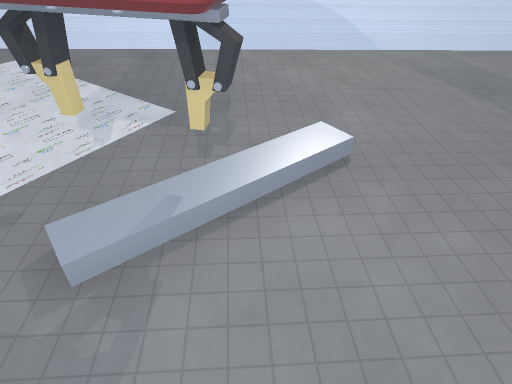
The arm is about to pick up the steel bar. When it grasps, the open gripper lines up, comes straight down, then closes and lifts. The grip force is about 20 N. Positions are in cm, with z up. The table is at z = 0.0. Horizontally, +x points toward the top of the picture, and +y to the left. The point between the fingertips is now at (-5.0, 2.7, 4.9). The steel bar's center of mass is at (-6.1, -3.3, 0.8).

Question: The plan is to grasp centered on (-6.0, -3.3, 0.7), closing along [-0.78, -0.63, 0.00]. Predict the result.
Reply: It's held firmly, and lifts cleanly.
